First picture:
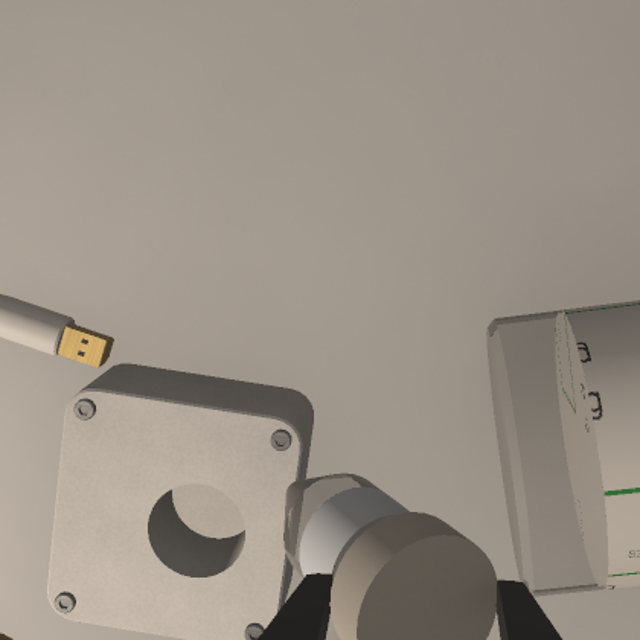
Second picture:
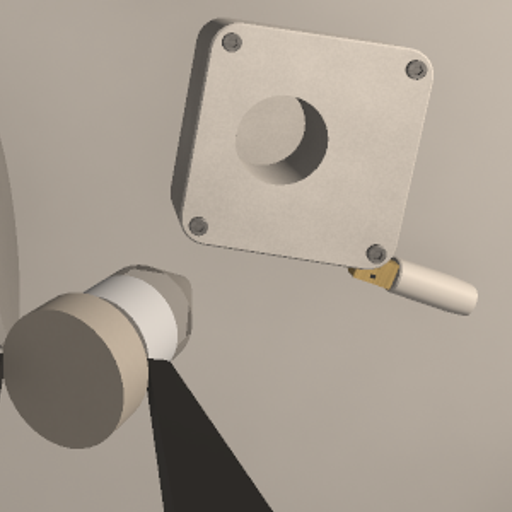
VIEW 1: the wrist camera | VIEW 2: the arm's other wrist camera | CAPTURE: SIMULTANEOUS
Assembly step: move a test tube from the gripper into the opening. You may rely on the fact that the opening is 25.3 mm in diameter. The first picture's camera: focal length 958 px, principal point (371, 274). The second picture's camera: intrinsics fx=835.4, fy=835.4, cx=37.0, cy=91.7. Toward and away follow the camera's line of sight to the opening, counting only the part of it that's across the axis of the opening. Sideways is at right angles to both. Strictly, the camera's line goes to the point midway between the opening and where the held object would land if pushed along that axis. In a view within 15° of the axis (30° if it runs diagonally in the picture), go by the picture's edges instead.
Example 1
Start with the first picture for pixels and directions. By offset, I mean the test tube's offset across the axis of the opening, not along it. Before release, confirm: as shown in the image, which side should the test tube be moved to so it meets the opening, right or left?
Left
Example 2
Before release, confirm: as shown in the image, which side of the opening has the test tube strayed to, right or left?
Right
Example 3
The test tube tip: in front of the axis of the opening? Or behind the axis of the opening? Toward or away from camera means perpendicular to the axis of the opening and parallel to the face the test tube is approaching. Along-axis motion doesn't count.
in front
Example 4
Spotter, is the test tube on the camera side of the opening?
Yes
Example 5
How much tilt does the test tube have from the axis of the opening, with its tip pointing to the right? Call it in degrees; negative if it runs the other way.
-26.8
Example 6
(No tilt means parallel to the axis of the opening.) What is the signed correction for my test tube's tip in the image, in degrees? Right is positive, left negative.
26.8°
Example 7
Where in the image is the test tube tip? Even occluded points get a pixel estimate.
(298, 492)
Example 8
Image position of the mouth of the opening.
(196, 531)
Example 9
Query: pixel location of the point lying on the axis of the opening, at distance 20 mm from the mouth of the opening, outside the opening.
(176, 566)
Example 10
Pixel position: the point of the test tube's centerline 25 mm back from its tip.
(349, 539)
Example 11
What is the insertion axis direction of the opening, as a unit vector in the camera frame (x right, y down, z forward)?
[0.05, -0.15, 0.99]
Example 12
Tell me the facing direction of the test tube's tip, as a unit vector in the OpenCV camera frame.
[-0.45, -0.14, 0.88]
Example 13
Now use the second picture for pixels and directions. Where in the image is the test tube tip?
(180, 286)
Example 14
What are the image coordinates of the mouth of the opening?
(281, 140)
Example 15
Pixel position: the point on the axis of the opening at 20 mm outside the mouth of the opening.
(300, 156)
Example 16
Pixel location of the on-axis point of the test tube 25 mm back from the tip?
(133, 322)
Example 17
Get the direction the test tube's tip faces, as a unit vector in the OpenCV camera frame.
[0.54, -0.11, 0.84]
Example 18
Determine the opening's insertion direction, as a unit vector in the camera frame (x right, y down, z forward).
[0.05, -0.15, 0.99]
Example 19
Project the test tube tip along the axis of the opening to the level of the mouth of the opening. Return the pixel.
(164, 232)
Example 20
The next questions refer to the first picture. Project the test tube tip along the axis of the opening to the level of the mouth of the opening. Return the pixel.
(319, 431)
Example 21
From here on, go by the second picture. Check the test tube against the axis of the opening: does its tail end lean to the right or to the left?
left
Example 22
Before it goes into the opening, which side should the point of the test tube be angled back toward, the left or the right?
It should be angled back toward the left.
